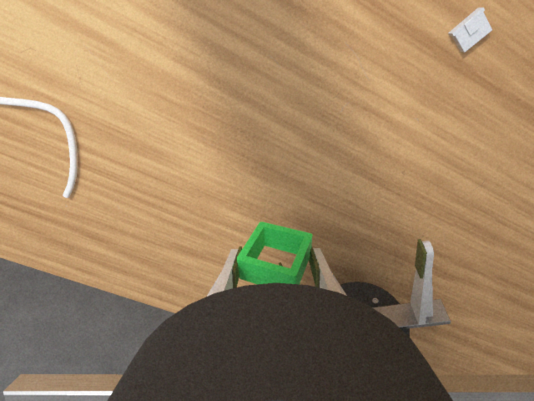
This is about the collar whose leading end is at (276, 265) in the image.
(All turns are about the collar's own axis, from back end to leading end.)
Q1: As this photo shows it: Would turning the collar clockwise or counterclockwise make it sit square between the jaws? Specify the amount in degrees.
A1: counterclockwise, 21.1°
